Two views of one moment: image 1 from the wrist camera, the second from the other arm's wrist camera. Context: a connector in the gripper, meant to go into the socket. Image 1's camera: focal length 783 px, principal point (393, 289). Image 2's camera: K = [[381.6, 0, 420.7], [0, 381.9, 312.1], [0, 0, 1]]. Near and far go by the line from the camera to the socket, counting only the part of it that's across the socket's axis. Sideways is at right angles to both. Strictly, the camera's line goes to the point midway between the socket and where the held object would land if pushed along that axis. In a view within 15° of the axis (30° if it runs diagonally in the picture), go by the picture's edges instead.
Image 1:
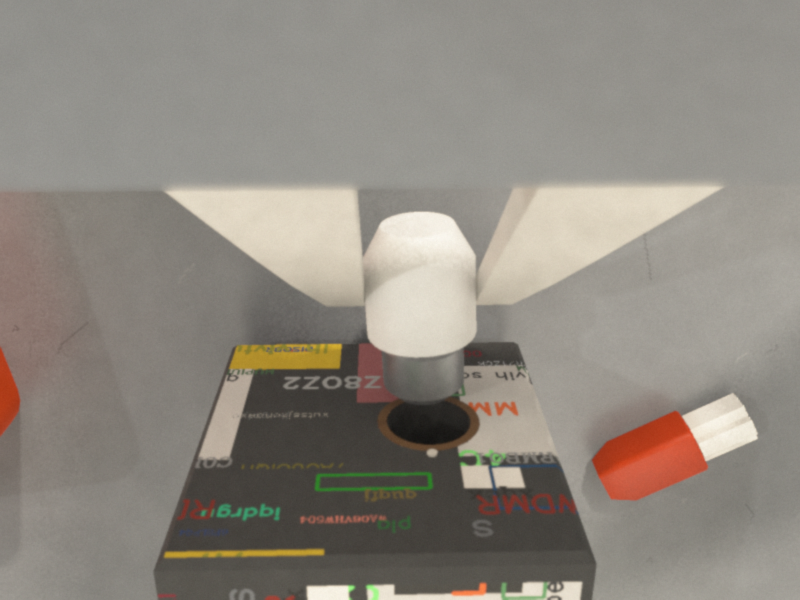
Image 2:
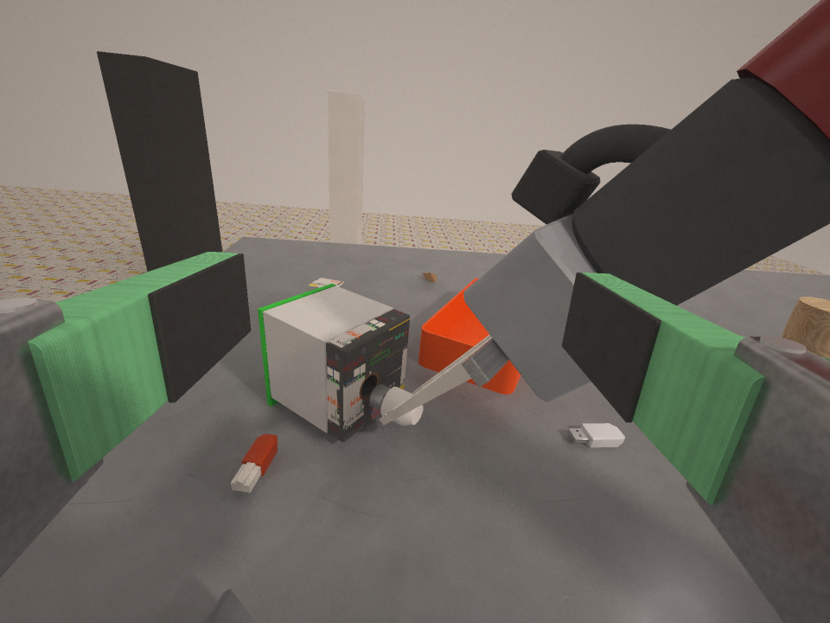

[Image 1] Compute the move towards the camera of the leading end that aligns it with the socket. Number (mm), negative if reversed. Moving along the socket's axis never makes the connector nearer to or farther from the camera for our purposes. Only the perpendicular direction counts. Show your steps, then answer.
Image 1: leading end at (424, 389), socket at (428, 420)
Image 2: leading end at (374, 394), socket at (369, 386)
Let g be the gap along the axis, d the offset away from image 1's camera, and s the offset to the right in image 1
s ≈ -1.0 mm
In image 1 it looks 6.4 mm out along the axis: 0.84 g + 0.55 d = 6.4
In image 2 it looks 3.4 mm across the axis (down is positive): 0.76 d + 0.65 s = 3.4
Solving: g = 4.1 mm, d = 5.3 mm
=> +5.3
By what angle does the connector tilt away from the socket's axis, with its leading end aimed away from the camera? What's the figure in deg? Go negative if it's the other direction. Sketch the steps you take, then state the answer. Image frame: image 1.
If it were straight, the connector would be seen about 59° from end-on
It's seen about 58° from end-on
Its rear end leans 59 - 58 = 1° towards the camera, so its leading end points away from the camera
=> +1
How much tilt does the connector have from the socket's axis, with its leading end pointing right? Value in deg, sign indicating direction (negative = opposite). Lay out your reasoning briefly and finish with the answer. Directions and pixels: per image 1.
Leading end at (424, 389)
30 mm back along its center line: (418, 256)
If it were straight, that would be at (426, 255)
The difference has a component of 7.8 px left
At about 5.18 px/mm, that's 7.8 / 5.18 = 1.5 mm
Its rear end leans asin(1.5 / 30) = 3° that way, so its leading end points right
=> +3
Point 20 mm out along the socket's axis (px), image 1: (430, 333)
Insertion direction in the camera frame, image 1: [0.00, 0.92, 0.40]
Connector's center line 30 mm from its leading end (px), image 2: (409, 410)
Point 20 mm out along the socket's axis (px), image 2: (391, 397)
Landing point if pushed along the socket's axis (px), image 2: (369, 391)
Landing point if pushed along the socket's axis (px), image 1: (424, 406)
